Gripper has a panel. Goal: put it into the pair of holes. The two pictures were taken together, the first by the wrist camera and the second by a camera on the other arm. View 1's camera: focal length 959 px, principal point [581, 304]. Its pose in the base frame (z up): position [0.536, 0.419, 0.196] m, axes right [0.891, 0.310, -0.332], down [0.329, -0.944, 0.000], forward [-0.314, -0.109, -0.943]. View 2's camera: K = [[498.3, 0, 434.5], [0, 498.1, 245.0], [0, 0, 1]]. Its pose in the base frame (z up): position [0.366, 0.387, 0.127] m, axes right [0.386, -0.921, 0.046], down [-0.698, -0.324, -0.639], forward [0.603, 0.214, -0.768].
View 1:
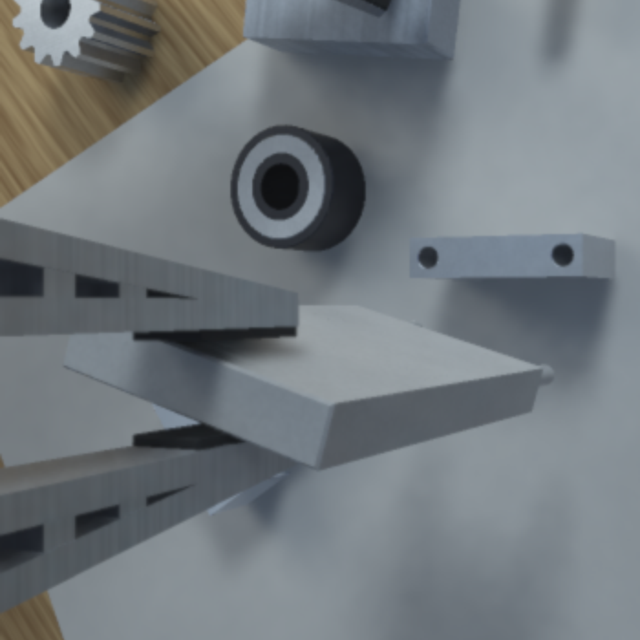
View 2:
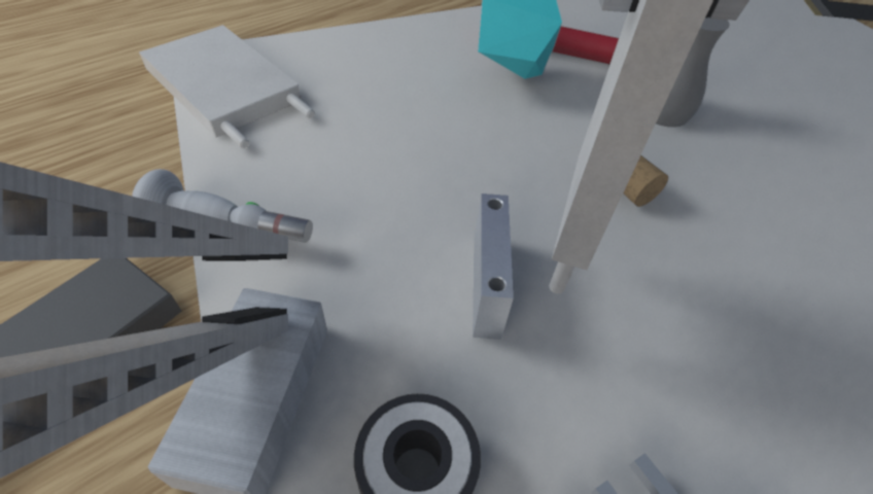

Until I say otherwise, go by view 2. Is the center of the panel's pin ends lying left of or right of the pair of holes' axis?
Right

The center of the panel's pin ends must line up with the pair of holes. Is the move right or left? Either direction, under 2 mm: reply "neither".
Left

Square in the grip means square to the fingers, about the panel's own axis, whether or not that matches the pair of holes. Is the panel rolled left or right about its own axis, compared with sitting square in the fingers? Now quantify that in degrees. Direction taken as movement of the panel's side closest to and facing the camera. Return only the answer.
16 deg left

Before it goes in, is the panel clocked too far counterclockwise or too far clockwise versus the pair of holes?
clockwise
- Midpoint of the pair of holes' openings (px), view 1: [493, 256]
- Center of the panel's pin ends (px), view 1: [479, 352]
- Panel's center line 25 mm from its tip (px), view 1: [417, 359]
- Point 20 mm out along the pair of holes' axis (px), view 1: [446, 251]
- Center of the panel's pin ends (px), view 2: [566, 247]
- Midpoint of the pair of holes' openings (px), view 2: [496, 241]
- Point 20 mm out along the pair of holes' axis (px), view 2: [507, 189]
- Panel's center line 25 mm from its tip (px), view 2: [592, 180]
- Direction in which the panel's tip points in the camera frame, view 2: [-0.05, 0.64, 0.77]
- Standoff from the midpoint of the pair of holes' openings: 2.1 mm
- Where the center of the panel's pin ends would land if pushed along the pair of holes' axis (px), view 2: [564, 252]
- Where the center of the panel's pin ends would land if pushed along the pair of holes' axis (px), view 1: [483, 352]
